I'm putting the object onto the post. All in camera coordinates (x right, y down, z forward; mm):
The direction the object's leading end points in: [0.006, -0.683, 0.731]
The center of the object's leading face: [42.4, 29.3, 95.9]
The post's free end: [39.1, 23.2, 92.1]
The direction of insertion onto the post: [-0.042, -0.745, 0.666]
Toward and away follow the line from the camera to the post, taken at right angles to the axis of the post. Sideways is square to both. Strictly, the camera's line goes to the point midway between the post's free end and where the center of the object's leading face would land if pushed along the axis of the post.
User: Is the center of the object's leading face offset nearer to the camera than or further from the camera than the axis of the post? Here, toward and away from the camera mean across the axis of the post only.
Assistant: Further

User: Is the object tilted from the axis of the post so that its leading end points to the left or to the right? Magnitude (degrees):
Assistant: 0°

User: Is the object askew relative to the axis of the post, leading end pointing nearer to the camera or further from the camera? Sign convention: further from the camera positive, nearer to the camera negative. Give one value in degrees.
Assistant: +6
